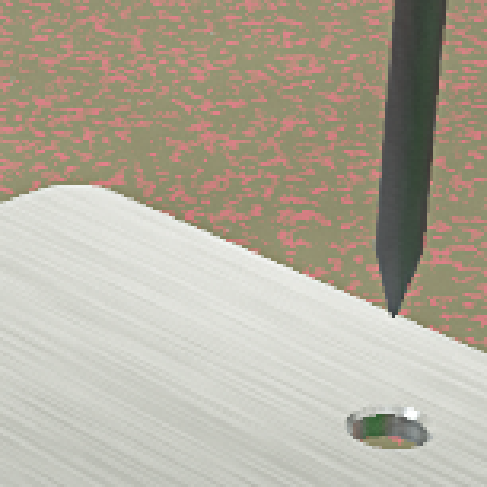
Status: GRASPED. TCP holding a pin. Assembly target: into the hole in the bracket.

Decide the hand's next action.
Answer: It's lined up and straight, so guide it straight in.

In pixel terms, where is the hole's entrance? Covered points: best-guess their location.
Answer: (390, 426)

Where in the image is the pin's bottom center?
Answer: (393, 316)

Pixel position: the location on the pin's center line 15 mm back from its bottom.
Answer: (409, 130)

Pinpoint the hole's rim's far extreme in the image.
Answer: (391, 408)

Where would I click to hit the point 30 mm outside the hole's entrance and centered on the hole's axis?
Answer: (422, 59)

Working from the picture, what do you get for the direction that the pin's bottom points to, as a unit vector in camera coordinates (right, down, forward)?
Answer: [-0.02, 0.85, 0.53]

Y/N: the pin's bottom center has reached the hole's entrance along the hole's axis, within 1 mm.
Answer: no

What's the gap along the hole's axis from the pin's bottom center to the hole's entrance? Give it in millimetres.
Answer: 9.4 mm

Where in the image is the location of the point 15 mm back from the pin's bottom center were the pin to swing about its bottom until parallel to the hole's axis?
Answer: (409, 130)

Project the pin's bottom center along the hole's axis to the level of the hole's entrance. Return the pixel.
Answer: (383, 423)
